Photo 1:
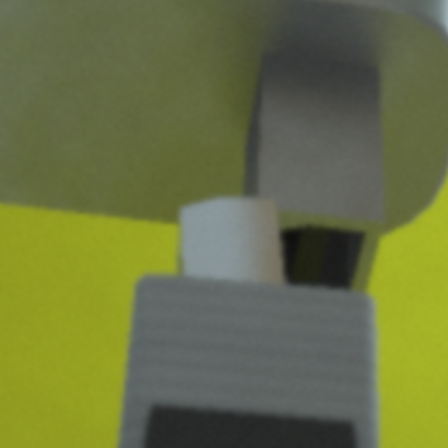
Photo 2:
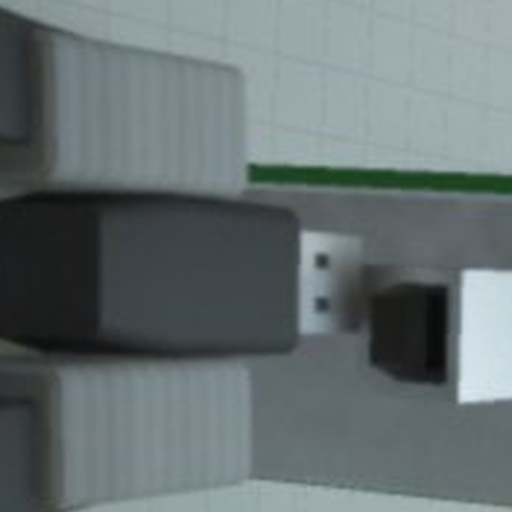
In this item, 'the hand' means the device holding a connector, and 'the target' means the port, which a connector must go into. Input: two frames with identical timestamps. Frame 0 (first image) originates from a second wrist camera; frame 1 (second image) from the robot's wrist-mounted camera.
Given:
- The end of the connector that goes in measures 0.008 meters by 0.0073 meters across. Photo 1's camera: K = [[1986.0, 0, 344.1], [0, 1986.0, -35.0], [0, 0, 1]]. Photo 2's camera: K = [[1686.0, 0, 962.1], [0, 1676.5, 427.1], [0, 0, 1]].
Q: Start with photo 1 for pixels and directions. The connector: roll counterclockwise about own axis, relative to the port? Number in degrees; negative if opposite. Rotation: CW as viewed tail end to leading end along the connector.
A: +2
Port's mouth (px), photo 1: (309, 262)
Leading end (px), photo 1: (223, 233)
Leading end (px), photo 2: (323, 284)
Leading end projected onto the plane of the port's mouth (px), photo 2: (335, 284)

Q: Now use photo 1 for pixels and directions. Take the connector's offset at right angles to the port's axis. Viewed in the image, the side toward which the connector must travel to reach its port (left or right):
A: Right

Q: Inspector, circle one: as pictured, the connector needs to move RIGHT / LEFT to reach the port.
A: Right
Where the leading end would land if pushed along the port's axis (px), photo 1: (224, 220)
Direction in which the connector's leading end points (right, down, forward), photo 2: [0.23, -0.05, 0.97]

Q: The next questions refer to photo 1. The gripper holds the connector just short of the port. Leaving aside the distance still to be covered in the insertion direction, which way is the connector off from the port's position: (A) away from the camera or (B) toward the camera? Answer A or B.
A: B

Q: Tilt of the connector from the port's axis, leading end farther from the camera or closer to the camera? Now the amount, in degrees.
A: 1 degree farther
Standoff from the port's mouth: 1 mm
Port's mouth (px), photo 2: (408, 332)
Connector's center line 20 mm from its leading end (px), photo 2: (159, 276)

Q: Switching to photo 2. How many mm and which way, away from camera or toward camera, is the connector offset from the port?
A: 7 mm away from the camera.

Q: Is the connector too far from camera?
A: Yes

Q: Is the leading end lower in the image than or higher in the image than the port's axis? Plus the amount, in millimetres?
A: 4 mm higher

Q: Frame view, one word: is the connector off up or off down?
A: up
